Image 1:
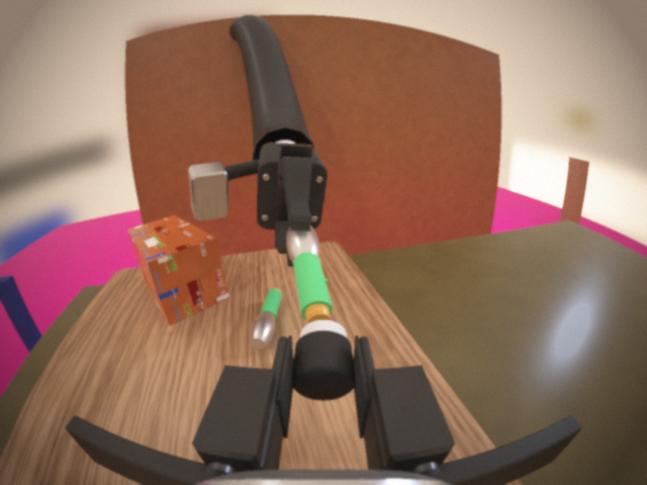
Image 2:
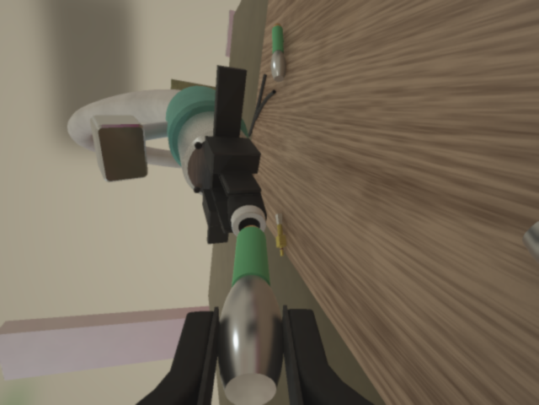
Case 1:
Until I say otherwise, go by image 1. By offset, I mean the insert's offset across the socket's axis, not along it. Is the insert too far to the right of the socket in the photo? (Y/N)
N
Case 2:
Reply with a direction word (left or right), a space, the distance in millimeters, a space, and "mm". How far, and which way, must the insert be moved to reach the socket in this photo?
right 1.9 mm
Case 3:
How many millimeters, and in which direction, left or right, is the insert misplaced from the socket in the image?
1.9 mm, left
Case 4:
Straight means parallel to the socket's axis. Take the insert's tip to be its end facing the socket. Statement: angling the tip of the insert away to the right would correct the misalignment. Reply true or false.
false
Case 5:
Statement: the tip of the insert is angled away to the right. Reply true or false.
true
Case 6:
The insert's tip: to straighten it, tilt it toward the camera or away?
Toward, by 8°.
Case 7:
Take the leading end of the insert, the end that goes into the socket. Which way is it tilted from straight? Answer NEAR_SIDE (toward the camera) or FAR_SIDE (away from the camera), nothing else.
FAR_SIDE
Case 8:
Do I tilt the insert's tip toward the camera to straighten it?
Yes.
